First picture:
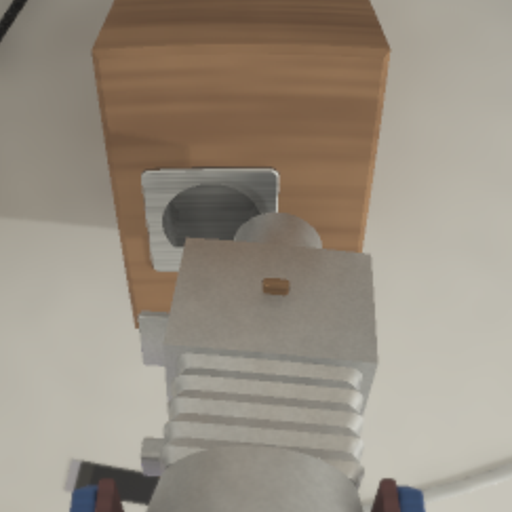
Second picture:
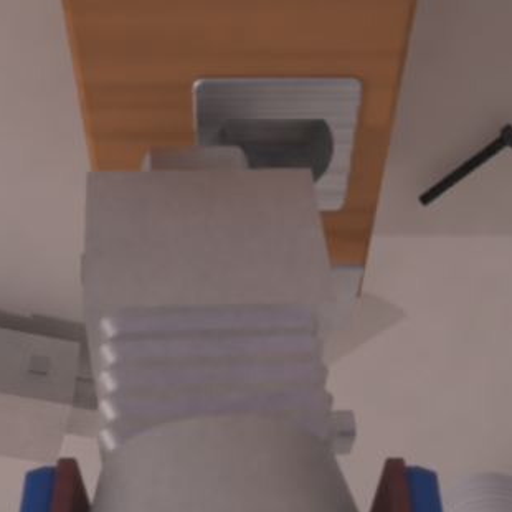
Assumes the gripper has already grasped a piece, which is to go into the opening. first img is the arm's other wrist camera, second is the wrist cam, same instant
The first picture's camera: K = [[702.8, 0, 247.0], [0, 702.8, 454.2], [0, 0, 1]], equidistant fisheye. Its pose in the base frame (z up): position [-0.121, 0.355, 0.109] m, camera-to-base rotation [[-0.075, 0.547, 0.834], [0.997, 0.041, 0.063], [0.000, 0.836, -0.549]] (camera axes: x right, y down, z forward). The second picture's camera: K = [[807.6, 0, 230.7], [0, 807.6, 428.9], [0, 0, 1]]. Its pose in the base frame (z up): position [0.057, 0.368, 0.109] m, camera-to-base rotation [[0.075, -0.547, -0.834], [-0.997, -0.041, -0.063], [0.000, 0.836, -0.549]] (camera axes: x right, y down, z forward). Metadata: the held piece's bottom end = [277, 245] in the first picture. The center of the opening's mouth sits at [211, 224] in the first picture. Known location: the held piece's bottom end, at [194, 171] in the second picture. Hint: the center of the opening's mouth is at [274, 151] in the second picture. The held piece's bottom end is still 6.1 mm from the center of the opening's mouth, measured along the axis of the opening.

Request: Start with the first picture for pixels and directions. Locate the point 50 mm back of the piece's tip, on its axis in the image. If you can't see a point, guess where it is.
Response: [261, 454]
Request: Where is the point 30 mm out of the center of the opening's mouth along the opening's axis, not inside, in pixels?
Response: [205, 329]
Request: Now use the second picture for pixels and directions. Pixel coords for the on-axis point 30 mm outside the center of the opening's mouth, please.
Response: [279, 281]
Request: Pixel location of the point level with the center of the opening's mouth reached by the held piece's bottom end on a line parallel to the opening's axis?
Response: [195, 147]
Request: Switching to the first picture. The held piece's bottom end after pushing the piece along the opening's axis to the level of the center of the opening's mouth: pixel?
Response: [276, 227]
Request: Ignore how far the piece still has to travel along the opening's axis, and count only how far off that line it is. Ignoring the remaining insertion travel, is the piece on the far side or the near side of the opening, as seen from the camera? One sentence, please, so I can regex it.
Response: It is on the far side.
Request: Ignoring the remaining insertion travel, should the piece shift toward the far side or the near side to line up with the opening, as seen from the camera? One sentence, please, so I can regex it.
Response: It should shift toward the near side.
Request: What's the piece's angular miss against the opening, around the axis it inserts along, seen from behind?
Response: 3 degrees clockwise
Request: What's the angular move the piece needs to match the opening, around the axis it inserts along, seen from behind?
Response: 3 degrees counterclockwise
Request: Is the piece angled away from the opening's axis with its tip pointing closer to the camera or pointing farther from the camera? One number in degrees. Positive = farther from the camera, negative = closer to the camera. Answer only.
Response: 0
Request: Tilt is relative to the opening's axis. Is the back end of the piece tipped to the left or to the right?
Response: left
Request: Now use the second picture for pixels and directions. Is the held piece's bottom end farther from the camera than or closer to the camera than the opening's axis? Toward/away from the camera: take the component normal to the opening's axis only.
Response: closer
